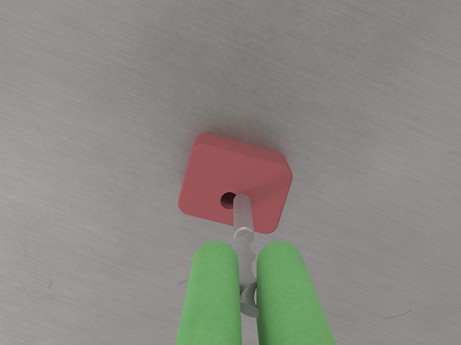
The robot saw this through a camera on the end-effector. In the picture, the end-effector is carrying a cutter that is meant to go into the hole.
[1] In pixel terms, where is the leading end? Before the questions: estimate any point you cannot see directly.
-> [241, 201]
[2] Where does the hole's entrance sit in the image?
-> [229, 200]
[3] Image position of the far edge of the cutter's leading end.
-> [241, 207]
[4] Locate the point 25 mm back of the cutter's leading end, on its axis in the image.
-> [243, 228]
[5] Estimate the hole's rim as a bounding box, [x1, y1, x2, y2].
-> [220, 192, 238, 209]
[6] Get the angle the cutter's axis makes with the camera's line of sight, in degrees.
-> 18
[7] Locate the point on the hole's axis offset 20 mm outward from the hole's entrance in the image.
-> [229, 222]
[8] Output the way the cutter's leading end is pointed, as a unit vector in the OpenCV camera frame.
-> [0.00, -0.26, 0.97]
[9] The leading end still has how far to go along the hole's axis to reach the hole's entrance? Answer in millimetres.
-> 0.2 mm
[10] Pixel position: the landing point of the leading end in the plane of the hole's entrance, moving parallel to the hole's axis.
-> [241, 200]
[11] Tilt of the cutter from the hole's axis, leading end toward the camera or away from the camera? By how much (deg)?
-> 0°
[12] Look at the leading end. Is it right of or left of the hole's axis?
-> Right
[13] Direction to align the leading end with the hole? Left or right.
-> Left
